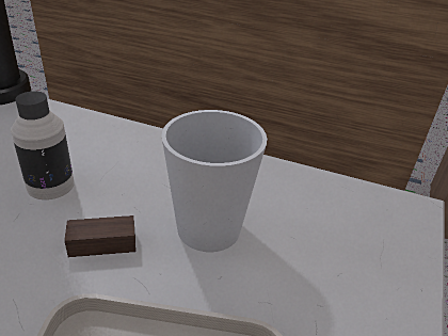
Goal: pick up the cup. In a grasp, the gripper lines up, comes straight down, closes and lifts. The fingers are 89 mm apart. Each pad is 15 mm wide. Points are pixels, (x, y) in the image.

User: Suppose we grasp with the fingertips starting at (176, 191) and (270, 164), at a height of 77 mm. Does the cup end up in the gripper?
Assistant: Yes
